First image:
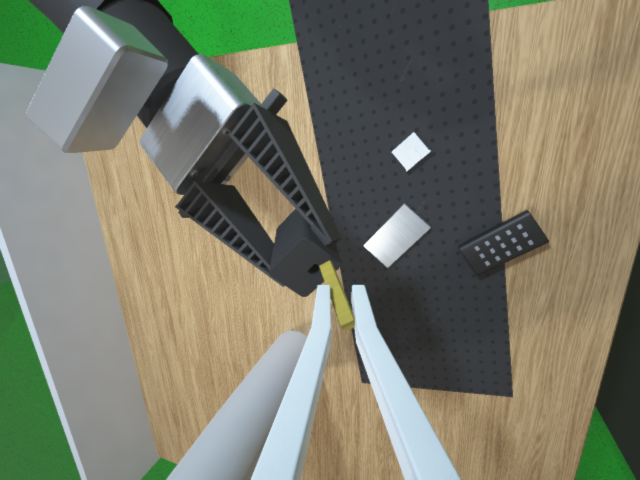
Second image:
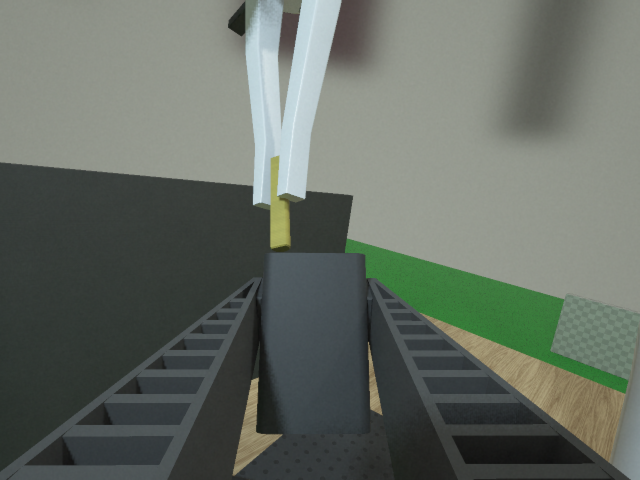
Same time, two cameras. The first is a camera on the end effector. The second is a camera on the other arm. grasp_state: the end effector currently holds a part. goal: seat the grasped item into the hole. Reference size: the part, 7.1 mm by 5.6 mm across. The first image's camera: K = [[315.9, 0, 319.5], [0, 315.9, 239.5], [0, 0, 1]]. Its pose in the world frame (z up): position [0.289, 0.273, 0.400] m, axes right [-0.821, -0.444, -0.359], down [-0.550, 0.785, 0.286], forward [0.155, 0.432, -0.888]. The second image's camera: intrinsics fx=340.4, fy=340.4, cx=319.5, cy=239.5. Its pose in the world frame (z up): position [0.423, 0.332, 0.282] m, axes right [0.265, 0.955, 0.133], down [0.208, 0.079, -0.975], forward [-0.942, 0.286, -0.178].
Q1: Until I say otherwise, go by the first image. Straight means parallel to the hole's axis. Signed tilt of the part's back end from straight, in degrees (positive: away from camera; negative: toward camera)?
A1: +5°

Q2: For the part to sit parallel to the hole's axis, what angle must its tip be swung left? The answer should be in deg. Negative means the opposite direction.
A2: -10

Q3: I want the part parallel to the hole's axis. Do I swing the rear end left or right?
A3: Left

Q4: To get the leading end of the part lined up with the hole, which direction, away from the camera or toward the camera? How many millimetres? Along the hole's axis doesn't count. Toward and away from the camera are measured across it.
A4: Away, 6.1 mm

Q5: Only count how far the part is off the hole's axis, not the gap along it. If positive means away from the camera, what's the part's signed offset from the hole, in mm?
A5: -6.1 mm

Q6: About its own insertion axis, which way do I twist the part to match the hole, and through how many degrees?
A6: Counterclockwise, through 21 degrees.

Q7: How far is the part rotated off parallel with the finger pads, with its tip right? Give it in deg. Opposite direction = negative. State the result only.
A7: -13
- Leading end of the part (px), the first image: (326,265)
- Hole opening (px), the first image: (313,269)
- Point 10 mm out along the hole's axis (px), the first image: (314,280)
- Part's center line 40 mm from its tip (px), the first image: (348,323)
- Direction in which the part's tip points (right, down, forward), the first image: [-0.22, -0.56, 0.80]
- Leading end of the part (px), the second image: (280,248)
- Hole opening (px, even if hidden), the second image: (305,263)
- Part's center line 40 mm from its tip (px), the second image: (279,159)
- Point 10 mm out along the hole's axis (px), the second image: (305,236)
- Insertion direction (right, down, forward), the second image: [0.00, 0.97, -0.26]
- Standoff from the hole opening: 5.5 mm
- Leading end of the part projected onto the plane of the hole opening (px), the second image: (280,263)
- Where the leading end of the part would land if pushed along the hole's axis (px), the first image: (325,259)

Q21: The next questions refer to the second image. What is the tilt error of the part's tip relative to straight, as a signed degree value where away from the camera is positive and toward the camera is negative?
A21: -11°

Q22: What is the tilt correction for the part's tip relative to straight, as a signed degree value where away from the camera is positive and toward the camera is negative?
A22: +11°
